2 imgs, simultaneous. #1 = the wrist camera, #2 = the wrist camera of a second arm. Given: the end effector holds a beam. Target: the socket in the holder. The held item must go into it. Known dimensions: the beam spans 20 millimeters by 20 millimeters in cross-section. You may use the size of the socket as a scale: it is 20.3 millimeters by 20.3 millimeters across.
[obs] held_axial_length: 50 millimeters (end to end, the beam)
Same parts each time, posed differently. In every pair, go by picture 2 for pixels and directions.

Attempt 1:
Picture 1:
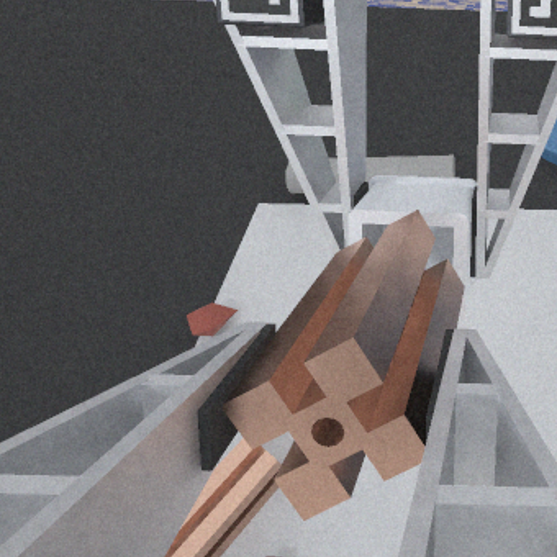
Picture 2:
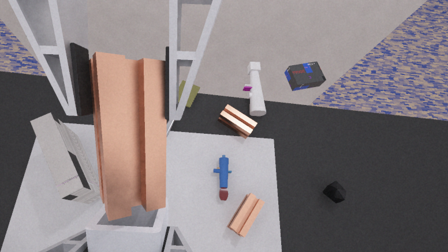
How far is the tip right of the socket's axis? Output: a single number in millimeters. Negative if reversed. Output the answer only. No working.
-0.2
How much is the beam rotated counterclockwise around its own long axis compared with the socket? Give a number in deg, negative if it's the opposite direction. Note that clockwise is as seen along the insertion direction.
31
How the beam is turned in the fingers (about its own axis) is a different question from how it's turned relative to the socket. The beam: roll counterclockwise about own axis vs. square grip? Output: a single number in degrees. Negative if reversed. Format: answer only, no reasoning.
31
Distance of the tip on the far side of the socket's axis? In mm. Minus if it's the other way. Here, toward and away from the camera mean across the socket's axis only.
-2.2

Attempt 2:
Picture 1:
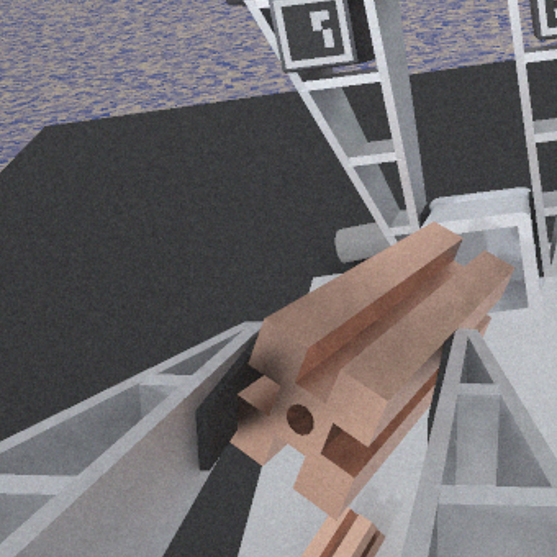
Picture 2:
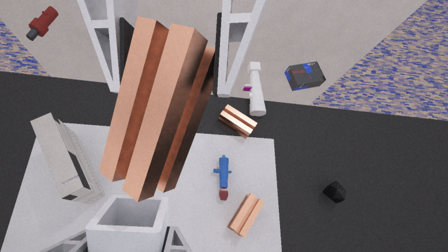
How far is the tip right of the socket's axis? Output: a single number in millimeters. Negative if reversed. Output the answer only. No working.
2.8
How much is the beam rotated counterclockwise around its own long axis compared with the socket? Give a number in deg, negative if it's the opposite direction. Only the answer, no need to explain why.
-32
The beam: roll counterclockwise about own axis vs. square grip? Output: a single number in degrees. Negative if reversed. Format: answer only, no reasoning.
-22
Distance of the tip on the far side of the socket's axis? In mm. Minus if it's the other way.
-4.2

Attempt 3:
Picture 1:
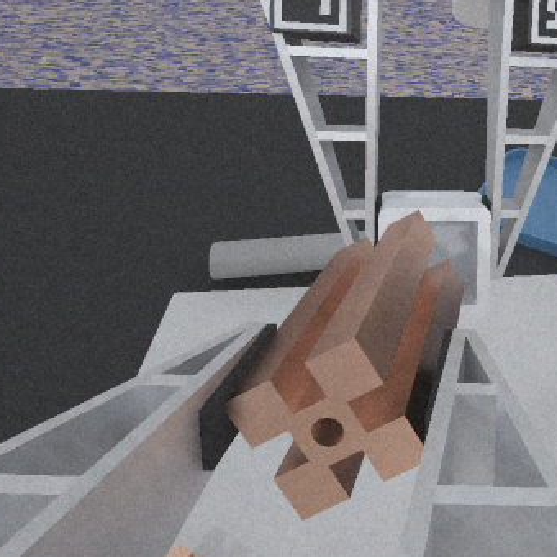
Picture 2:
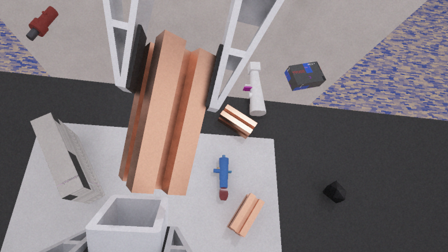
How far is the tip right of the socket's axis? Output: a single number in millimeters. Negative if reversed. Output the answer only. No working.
7.1
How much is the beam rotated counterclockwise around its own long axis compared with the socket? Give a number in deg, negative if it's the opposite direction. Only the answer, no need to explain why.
30
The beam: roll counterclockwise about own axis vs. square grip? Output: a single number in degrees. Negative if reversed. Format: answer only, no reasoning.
30
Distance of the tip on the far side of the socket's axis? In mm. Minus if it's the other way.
-3.7
